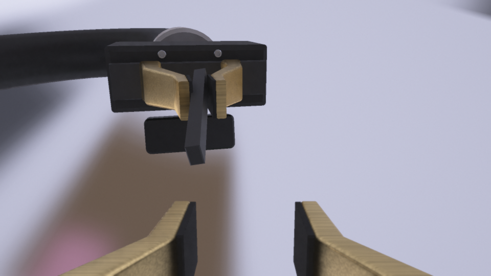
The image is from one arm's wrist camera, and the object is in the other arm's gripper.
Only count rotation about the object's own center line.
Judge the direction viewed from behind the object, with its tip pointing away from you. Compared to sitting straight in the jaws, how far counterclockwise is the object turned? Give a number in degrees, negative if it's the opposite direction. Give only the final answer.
-13
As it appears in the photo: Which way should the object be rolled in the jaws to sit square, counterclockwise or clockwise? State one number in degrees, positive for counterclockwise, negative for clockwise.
-13
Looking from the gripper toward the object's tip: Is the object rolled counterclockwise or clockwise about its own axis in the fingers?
Clockwise
